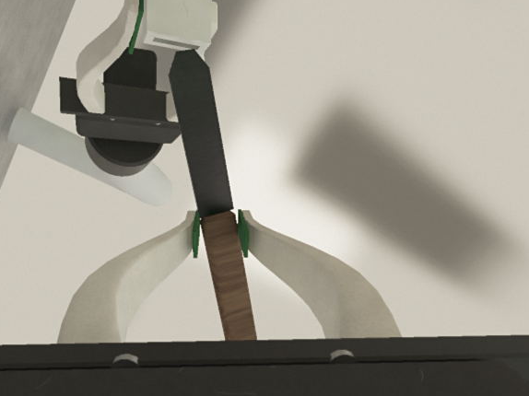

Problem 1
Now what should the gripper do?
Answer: Tilt the grasped scraper's tail end 13° left and 12° toward the camera, pivoting on its tip. Roll it 4° clockwise, as seen from its tail end. Shift the grasped scraper 3 mm left and 3 mm away from the camera. Then push it straight in.

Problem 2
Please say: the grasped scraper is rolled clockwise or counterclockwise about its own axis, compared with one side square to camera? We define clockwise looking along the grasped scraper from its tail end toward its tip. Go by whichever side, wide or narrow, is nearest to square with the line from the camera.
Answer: clockwise

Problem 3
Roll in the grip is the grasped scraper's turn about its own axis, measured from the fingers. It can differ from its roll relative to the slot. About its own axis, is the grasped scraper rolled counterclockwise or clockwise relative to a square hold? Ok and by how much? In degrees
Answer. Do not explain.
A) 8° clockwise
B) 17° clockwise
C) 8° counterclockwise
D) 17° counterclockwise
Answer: B
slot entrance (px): (176, 43)
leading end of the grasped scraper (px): (184, 50)
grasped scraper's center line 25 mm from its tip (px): (197, 112)
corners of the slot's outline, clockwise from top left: (154, 37), (200, 46), (197, 49), (152, 41)
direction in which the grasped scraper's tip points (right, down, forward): [-0.18, -0.92, -0.36]
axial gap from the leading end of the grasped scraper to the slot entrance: 3 mm
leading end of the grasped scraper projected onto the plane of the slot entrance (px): (184, 41)
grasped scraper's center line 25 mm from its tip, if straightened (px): (184, 112)
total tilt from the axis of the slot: 18°
